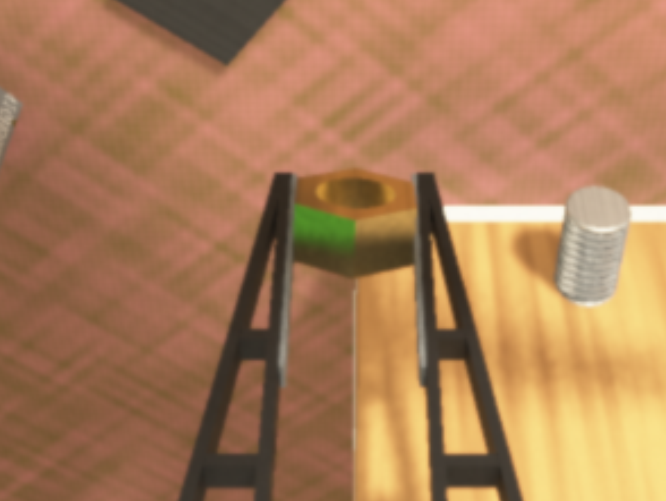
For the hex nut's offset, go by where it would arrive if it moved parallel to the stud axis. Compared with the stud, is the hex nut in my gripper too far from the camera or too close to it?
It's too close to the camera.
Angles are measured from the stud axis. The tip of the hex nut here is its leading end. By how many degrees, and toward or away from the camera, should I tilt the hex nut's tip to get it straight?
21 degrees, away from the camera.
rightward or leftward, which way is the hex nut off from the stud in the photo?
leftward
